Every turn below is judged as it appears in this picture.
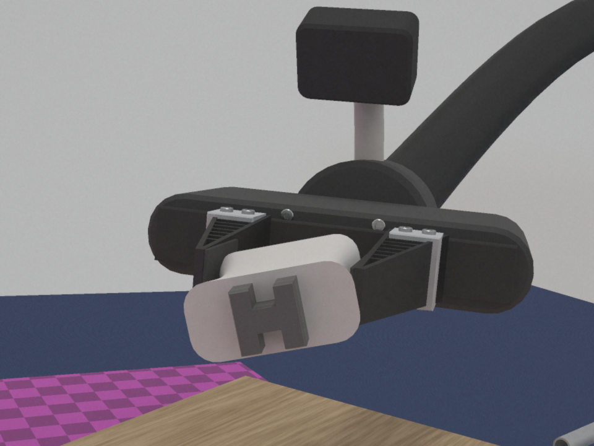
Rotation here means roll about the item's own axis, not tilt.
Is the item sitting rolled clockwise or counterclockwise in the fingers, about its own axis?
Counterclockwise

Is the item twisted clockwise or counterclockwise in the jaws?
Counterclockwise
